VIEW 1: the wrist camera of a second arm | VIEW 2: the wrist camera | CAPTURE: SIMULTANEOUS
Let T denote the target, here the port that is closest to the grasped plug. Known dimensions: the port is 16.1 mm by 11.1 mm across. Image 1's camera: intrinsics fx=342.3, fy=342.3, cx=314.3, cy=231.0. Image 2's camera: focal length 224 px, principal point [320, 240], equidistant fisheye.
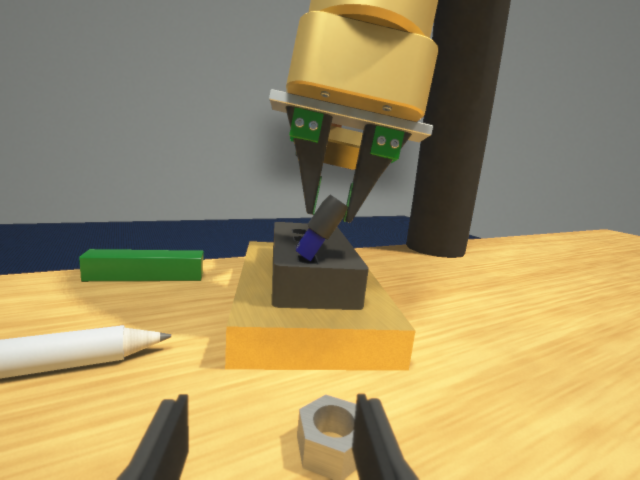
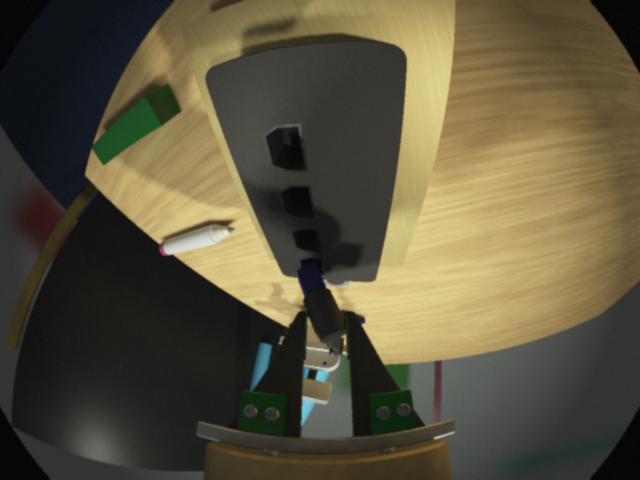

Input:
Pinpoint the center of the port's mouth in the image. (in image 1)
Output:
[307, 259]

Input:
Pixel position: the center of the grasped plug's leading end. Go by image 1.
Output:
[303, 253]

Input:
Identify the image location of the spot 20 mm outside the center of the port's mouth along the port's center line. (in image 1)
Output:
[310, 227]

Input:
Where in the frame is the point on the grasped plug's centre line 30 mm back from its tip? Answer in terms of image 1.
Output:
[330, 212]

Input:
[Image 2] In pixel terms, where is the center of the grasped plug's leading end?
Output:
[306, 272]

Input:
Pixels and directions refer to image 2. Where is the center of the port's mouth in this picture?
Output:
[312, 266]

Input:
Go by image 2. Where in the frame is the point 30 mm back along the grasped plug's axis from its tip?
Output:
[327, 321]

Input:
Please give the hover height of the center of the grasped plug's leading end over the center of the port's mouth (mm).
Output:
4 mm

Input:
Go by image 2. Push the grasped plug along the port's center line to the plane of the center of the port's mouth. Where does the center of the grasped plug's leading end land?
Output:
[307, 267]

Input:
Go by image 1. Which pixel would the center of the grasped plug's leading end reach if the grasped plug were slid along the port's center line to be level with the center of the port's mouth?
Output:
[302, 259]

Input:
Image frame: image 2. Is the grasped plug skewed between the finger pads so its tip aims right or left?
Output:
Left

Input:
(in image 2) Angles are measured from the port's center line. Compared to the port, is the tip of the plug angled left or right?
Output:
Left.

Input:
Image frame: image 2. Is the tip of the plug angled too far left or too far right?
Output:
Too far left

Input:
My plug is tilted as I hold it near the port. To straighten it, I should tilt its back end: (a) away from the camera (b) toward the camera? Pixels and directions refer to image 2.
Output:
a

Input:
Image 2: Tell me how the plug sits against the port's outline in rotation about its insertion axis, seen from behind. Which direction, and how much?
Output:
Clockwise, 6 degrees

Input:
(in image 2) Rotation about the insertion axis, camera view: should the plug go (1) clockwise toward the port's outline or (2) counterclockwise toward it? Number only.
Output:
2
